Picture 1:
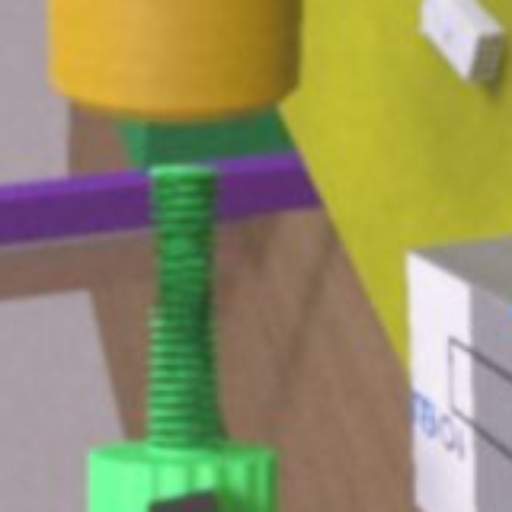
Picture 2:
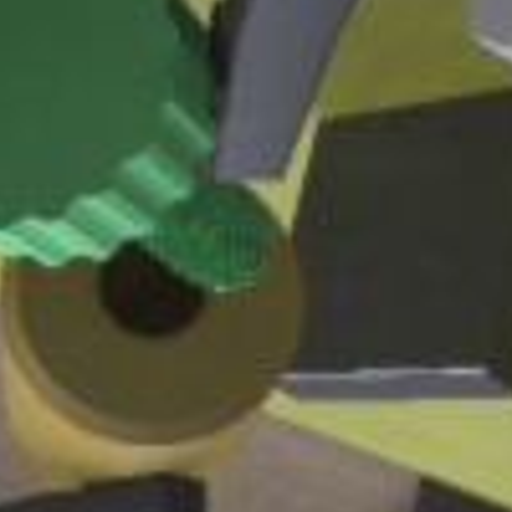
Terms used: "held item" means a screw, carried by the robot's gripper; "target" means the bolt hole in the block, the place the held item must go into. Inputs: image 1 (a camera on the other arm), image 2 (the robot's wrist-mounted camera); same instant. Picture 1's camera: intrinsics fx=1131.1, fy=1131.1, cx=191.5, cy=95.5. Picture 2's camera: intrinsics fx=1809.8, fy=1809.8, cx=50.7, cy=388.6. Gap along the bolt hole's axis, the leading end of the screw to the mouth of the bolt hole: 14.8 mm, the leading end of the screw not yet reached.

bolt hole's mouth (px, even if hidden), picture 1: (184, 92)
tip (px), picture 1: (185, 170)
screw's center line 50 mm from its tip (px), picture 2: (44, 88)
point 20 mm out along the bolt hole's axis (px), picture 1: (182, 217)
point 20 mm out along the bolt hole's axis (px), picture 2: (164, 231)

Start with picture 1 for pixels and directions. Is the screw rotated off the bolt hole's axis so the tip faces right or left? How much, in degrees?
0°
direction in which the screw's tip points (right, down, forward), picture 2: [0.40, 0.20, 0.89]
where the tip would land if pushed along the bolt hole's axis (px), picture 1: (186, 80)
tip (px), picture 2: (225, 242)

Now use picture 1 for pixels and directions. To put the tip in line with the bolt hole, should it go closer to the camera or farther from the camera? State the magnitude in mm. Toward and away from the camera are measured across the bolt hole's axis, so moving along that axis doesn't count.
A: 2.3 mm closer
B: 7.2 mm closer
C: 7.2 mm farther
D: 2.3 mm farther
B
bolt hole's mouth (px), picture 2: (153, 280)

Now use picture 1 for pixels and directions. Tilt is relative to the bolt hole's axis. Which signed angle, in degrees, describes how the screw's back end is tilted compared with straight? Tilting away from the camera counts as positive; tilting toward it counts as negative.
-24°

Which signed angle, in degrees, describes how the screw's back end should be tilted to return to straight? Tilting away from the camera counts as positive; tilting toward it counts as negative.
+24°
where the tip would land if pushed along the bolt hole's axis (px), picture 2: (213, 277)
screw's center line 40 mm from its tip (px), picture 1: (184, 429)

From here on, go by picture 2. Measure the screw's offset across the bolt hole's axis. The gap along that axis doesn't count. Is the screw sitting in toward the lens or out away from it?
out

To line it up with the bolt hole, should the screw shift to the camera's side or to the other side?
the camera's side
